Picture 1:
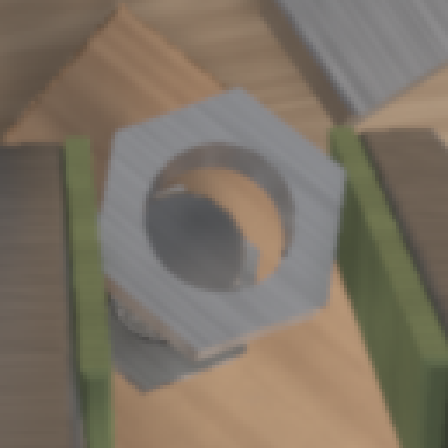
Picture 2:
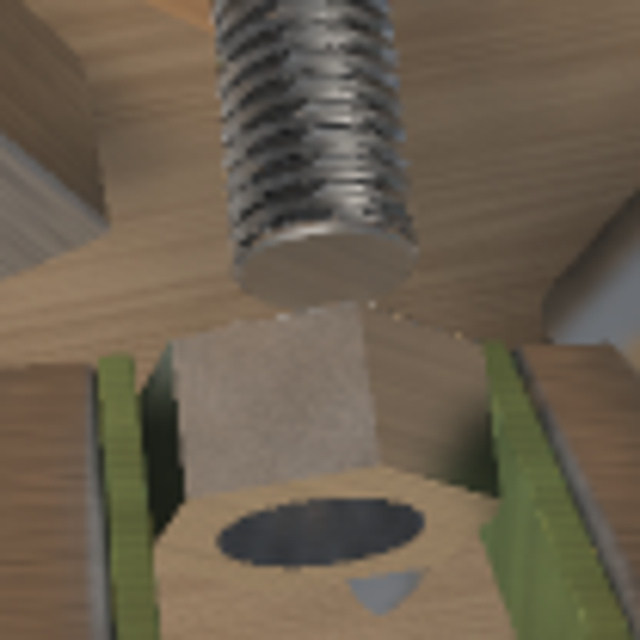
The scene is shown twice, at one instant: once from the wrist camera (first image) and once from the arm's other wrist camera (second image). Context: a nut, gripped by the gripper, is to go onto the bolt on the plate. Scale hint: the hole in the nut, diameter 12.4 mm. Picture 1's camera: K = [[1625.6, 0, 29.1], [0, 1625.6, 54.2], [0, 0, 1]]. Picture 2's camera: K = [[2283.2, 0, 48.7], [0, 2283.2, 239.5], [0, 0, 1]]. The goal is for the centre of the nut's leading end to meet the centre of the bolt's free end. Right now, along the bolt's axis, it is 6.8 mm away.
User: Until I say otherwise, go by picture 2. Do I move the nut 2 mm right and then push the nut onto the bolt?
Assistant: Yes. It's already straight, so go ahead.
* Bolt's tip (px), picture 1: (182, 252)
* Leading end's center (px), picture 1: (212, 236)
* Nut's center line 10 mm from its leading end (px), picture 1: (219, 217)
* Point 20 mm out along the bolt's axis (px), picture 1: (202, 217)
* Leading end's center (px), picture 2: (301, 375)
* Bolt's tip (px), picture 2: (326, 272)
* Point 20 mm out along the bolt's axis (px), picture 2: (356, 579)
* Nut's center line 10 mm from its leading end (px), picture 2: (320, 530)
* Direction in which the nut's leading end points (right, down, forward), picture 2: [-0.06, -0.89, 0.45]
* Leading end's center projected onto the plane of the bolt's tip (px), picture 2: (292, 275)
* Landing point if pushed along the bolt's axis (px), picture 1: (205, 247)
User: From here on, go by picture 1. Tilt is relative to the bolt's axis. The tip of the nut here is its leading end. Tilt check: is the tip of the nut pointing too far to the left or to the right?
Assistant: right
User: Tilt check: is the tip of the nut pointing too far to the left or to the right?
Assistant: right
